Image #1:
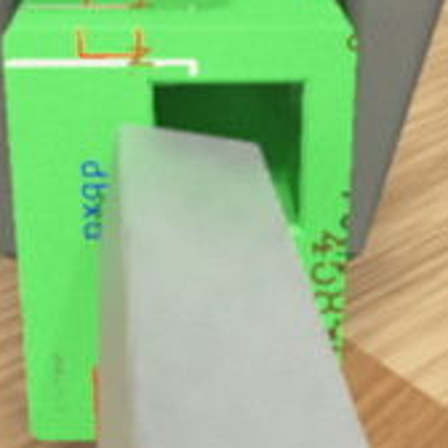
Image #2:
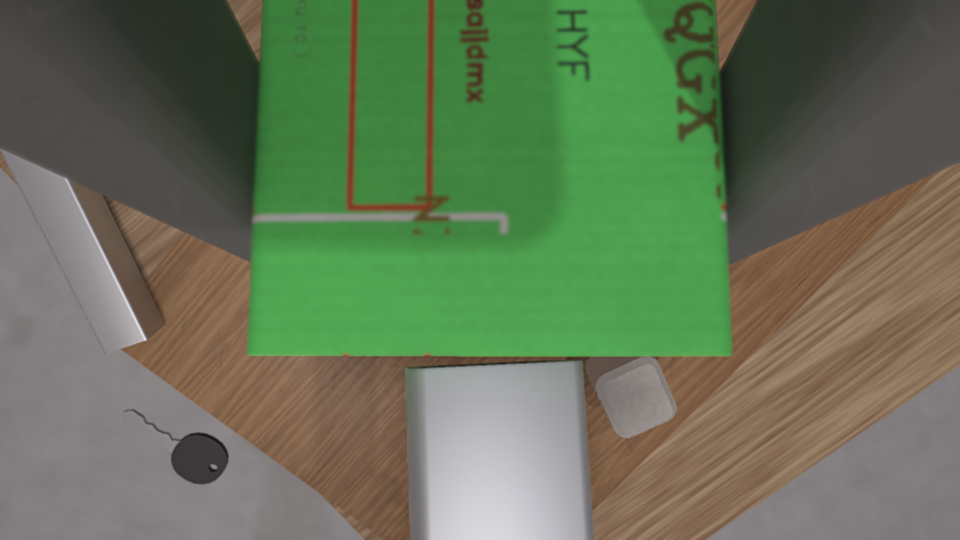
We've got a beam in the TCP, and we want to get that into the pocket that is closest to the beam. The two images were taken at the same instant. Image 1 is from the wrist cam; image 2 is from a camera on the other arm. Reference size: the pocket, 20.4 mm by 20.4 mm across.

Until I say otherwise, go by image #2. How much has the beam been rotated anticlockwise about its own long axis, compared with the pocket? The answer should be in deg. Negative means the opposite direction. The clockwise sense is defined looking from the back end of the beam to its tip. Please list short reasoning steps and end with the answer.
Across its tip, its midline runs from (407, 368) to (562, 360)
Matched to the pocket, that would run from (408, 368) to (565, 360)
So it's rolled about 10° clockwise
Answer: -10
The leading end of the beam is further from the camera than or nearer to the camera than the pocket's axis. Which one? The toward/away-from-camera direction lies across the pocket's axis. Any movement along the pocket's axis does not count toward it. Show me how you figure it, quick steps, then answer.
Image #2: tip at (486, 364), pocket at (543, 355)
Image #1: tip at (178, 203), pocket at (227, 159)
Let g be the gap along the axis, d the offset away from image #2's camera, and s the offset to the right in image #2
s ≈ -7.0 mm
In image #2 it looks 1.1 mm out along the axis: 1.0 g = 1.1
In image #1 it looks 5.0 mm out along the axis: 0.31 g + 0.95 d + 0.11 s = 5.0
Solving: g = 1.1 mm, d = 5.7 mm
Answer: Further
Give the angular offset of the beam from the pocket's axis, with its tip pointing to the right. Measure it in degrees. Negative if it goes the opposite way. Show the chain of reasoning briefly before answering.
Tip at (486, 364)
10 mm back along its center line: (490, 444)
If it were straight, that would be at (486, 445)
The difference has a component of 3.8 px to the right
At about 7.97 px/mm, that's 3.8 / 7.97 = 0.5 mm
Its back end leans asin(0.5 / 10) = 3° that way, so its tip points to the left
Answer: -3
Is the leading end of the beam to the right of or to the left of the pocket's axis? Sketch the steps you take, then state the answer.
Tip at (486, 364), pocket at (543, 355)
Gap along the axis ≈ 1.1 mm
Pushed straight in, it lands at (486, 355)
Its miss has a component of 56.8 px to the left
Scale that way ≈ 8.14 px/mm
Offset = 56.8 / 8.14 = 7.0 mm
Answer: Left
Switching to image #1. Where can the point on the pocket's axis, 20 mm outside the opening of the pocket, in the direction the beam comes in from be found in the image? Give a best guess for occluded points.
(234, 209)
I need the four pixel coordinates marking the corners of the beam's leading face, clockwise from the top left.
(117, 121), (262, 144), (235, 279), (96, 260)
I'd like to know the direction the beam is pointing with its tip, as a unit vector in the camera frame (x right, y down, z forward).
[-0.08, -0.46, 0.88]
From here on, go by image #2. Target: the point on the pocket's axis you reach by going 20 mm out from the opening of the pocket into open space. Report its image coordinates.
(545, 531)
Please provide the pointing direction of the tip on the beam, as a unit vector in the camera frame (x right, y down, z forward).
[-0.05, -0.99, 0.13]
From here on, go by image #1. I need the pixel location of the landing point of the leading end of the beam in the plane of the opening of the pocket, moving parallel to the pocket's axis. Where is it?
(178, 200)
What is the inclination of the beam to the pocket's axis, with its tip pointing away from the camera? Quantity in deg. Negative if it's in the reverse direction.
0
